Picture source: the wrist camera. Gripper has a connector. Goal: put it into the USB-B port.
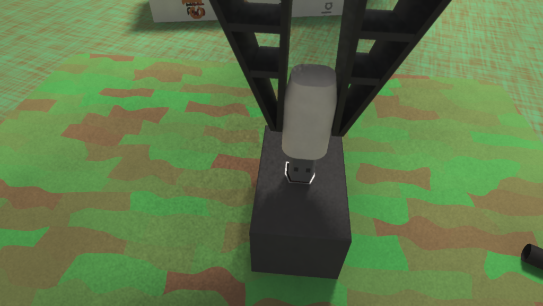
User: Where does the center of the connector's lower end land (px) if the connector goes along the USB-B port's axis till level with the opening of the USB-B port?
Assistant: [300, 179]
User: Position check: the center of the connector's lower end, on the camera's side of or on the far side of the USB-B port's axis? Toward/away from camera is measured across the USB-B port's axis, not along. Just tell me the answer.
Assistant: Camera's side
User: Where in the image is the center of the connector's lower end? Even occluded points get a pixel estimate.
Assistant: [300, 172]
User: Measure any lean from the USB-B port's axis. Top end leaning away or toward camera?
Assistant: toward
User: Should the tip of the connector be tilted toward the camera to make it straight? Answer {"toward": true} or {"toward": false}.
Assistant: {"toward": true}
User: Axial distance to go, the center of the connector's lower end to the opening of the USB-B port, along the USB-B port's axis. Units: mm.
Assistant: 3.5 mm
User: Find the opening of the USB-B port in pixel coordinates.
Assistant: [299, 172]
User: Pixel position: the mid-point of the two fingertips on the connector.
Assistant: [306, 122]
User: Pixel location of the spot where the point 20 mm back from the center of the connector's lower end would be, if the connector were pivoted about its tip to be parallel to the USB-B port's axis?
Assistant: [307, 123]
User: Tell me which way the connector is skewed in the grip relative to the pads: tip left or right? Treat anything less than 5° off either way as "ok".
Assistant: ok
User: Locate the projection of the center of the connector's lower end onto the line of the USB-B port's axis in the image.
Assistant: [300, 165]
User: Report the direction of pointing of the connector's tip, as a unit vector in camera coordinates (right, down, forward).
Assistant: [-0.01, 0.67, 0.74]
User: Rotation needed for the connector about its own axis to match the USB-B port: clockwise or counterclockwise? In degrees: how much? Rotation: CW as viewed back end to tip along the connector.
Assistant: 0.6° counterclockwise
